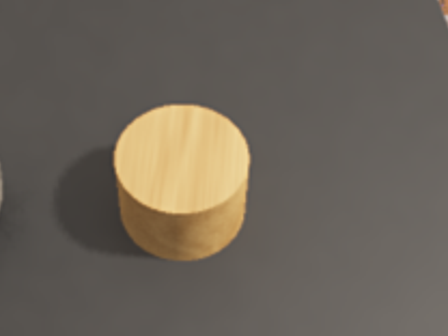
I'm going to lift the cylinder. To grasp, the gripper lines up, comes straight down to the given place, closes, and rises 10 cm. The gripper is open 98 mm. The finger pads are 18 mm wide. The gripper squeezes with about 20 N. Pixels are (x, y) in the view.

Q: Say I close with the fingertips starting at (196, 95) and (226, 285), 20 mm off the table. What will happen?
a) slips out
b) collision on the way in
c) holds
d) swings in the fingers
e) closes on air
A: c
